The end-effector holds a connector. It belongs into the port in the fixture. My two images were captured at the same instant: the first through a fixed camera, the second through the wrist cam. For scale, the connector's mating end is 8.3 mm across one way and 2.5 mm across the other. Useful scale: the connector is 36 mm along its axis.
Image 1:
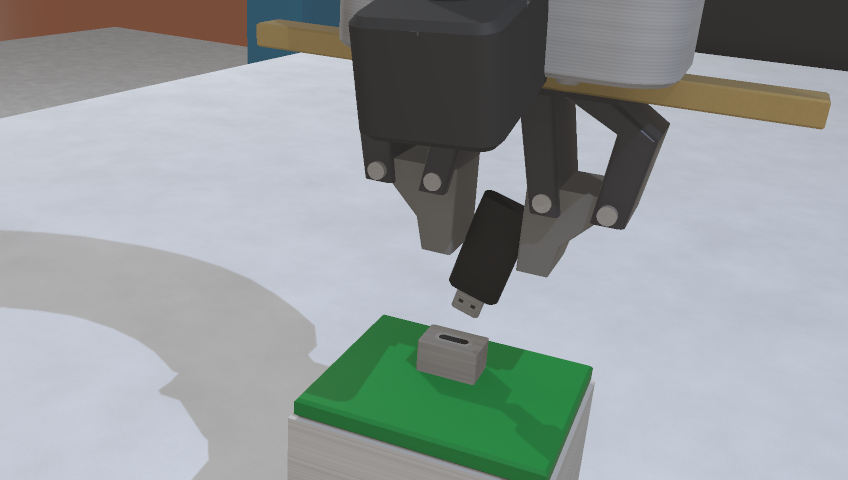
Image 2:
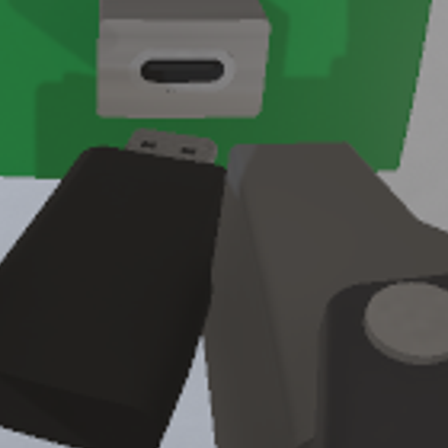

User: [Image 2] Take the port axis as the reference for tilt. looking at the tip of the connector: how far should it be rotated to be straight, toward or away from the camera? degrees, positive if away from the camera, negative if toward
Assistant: -9°
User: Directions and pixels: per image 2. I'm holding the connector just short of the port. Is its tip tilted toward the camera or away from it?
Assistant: Away from the camera.
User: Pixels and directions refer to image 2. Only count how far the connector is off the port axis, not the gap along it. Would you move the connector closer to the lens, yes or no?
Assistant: Yes
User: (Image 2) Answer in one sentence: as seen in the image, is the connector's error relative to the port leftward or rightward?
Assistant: Its error is leftward.
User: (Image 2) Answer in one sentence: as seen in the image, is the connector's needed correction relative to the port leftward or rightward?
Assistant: Its needed correction is rightward.
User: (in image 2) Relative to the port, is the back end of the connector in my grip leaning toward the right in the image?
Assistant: No
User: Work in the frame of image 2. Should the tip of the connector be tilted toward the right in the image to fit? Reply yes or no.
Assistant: no
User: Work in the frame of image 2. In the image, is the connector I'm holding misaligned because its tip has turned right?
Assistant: Yes
